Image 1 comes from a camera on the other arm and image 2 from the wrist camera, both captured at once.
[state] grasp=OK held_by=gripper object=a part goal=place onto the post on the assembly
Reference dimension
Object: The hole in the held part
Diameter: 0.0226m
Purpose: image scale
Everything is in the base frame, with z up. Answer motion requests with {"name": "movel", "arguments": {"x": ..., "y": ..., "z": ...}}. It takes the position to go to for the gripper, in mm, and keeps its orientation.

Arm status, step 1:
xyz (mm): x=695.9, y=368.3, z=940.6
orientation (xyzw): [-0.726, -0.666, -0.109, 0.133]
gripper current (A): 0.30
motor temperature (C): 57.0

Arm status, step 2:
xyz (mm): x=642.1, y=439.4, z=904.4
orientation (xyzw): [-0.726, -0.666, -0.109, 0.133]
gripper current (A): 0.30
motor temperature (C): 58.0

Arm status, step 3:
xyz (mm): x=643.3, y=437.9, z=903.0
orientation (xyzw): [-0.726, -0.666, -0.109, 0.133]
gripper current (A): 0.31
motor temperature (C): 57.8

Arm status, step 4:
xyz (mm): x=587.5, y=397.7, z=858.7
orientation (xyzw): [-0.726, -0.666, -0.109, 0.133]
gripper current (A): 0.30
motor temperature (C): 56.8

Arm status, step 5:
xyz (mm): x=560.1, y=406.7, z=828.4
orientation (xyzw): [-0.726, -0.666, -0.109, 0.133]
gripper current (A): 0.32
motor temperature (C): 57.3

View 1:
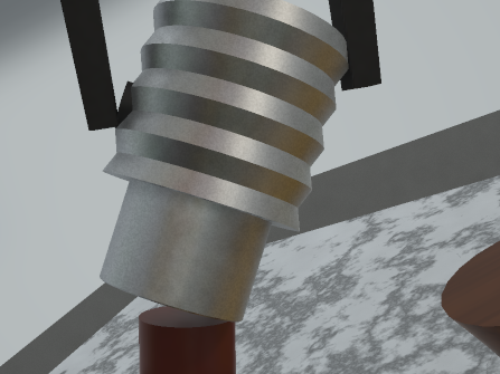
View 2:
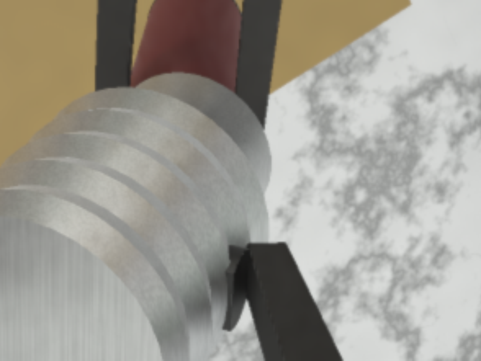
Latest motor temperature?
57.3 C
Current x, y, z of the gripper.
x=560.1, y=406.7, z=828.4
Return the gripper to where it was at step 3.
{"name": "movel", "arguments": {"x": 643.3, "y": 437.9, "z": 903.0}}
